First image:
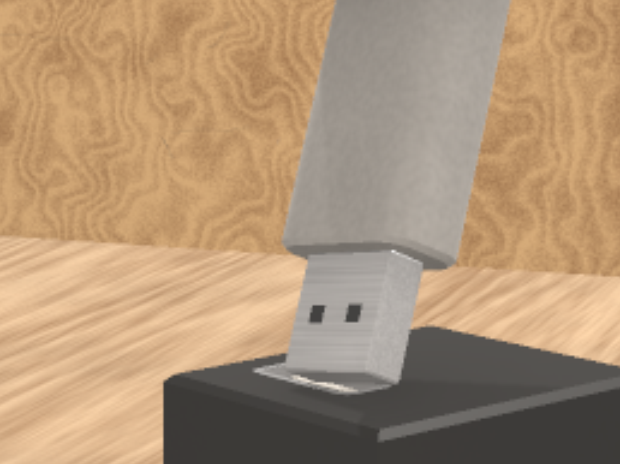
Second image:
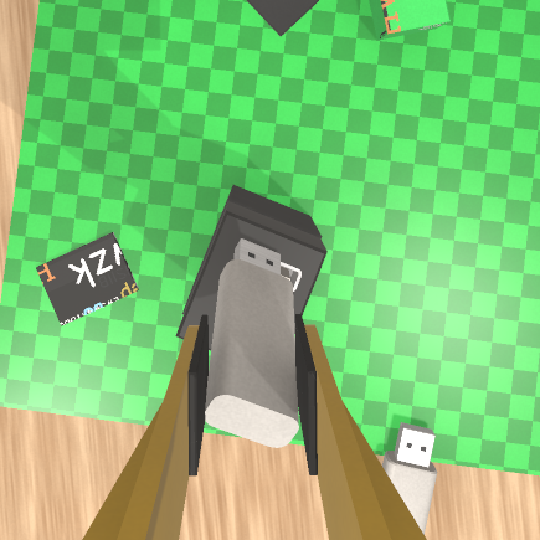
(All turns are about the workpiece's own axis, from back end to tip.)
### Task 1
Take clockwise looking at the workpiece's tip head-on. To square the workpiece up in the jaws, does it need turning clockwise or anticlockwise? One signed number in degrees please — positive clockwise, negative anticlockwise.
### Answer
+25
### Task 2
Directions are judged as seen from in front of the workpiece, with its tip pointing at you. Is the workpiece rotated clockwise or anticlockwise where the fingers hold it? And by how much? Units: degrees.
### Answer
25° anticlockwise
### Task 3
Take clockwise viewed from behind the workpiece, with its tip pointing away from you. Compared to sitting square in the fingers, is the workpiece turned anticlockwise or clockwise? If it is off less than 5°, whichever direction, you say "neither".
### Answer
clockwise
